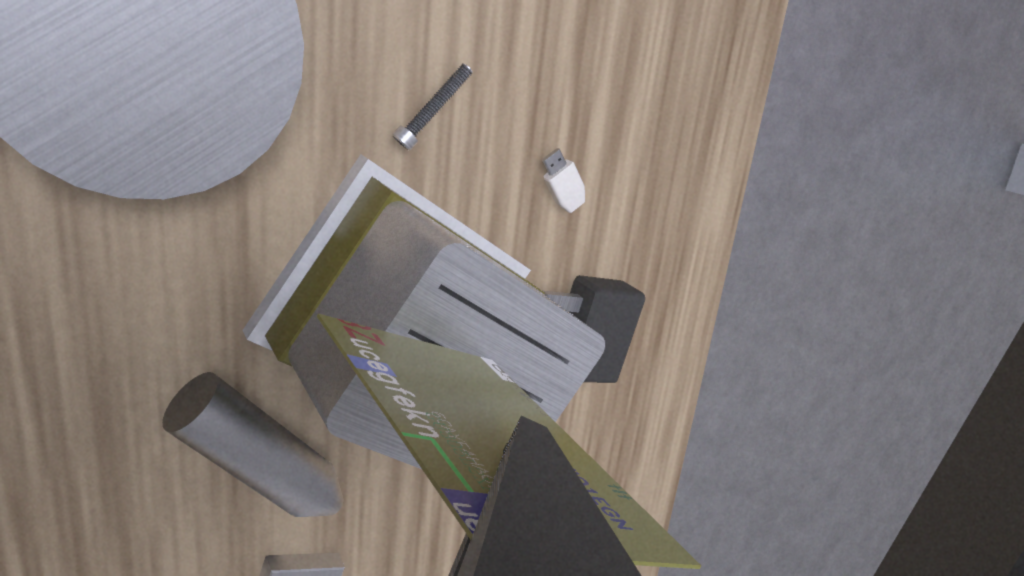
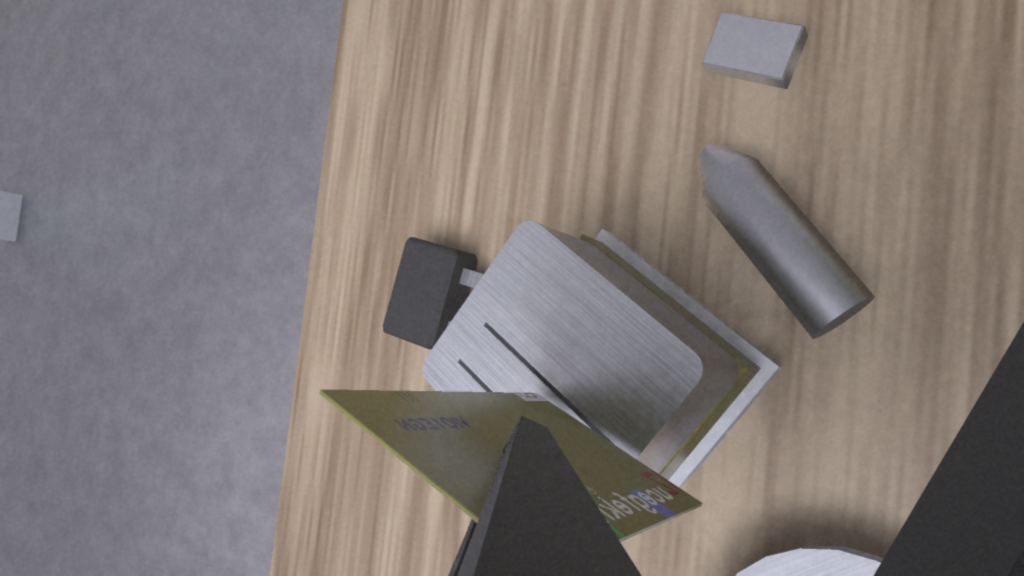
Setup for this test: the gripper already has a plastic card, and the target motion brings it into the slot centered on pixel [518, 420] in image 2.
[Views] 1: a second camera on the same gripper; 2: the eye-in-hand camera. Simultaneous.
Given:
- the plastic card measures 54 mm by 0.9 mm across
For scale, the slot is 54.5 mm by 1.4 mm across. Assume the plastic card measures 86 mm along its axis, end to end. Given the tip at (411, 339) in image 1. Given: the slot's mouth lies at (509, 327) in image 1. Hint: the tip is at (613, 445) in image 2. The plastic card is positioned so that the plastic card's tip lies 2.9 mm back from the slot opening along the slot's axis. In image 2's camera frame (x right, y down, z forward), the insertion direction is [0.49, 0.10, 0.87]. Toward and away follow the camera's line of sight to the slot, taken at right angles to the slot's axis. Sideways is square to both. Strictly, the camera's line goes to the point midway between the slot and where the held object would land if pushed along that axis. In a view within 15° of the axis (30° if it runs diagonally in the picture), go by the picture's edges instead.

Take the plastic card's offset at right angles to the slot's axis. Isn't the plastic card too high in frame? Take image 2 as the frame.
No
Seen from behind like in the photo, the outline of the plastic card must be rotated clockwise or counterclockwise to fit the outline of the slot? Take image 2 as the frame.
clockwise
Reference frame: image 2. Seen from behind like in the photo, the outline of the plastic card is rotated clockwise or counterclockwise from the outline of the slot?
counterclockwise
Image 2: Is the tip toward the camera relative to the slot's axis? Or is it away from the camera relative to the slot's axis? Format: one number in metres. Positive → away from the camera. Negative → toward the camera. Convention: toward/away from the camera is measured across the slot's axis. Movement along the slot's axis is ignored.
-0.0293
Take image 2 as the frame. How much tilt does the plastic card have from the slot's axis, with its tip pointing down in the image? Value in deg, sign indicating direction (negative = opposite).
1
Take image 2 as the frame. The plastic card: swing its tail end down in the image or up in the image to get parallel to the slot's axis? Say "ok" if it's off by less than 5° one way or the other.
ok
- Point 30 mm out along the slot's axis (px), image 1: (566, 375)
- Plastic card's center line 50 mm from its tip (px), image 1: (504, 445)
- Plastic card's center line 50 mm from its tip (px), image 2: (523, 458)
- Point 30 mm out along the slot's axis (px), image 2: (461, 426)
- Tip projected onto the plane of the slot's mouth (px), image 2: (617, 444)
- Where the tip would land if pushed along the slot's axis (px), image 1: (407, 335)
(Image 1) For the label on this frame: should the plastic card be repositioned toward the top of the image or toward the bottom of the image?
Top
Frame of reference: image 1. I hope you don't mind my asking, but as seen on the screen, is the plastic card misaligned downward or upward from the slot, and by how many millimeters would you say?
Downward, 20.7 mm
